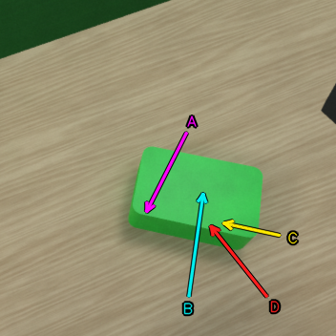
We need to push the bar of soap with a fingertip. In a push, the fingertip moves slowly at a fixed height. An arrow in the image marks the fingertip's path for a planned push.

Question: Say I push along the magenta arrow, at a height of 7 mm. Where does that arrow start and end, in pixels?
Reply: From (186, 133) to (146, 211)

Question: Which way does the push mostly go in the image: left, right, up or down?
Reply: down

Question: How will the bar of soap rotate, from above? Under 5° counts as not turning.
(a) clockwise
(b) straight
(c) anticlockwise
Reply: c
